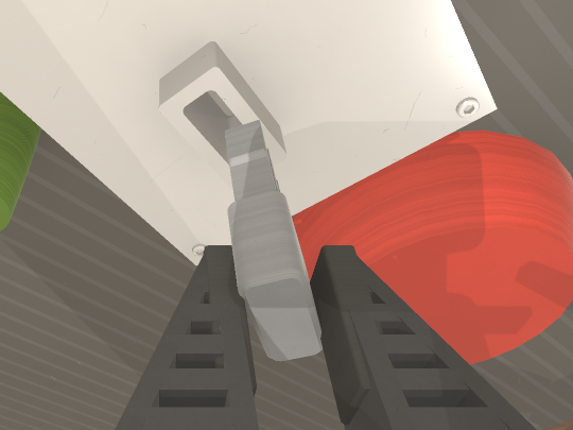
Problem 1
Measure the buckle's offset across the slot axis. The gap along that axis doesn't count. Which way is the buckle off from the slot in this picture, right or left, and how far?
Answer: Right, 5.3 mm

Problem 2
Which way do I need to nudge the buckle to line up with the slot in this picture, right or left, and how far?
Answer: Left, 5.3 mm

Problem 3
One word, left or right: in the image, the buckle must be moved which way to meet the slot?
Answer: left

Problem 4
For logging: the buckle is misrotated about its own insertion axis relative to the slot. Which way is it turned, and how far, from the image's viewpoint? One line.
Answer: clockwise 18 degrees

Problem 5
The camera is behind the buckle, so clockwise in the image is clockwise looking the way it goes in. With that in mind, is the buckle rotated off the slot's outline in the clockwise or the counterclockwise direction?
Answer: It's rotated off in the clockwise direction.

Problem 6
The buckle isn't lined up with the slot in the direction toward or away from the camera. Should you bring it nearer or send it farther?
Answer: Nearer

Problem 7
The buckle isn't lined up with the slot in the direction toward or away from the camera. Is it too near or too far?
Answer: Too far

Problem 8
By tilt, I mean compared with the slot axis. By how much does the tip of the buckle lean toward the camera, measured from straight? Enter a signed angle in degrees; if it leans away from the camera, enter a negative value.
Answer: 2°

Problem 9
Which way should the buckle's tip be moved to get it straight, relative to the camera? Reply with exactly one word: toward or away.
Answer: away

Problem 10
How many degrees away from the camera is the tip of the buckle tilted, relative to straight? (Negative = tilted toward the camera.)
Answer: -2°

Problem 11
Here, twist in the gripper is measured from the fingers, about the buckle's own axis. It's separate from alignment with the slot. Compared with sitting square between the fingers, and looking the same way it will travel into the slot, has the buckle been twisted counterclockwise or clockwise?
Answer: counterclockwise
